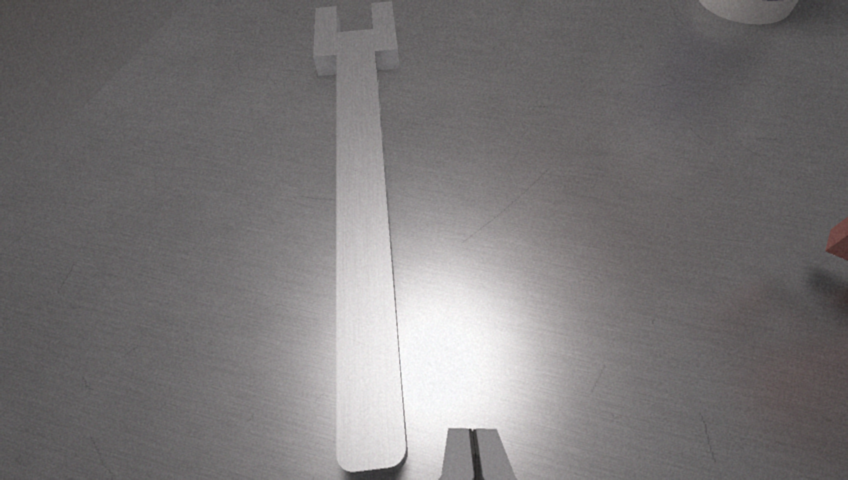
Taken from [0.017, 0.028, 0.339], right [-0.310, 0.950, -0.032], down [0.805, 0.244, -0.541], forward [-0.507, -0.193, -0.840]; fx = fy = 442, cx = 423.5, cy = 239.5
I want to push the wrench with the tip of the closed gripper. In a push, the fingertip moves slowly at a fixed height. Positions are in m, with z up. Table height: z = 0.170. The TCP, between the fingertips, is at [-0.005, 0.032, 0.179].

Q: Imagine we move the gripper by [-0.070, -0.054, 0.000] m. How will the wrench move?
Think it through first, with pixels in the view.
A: The push goes from [471, 452] to [390, 240].
In the view, it goes mostly up.
The center of mass is at [360, 148].
The push's line passes through the center of mass.
Pushing up, through the center of mass, slides it with almost no turn.
Answer: It slides along with almost no turn.
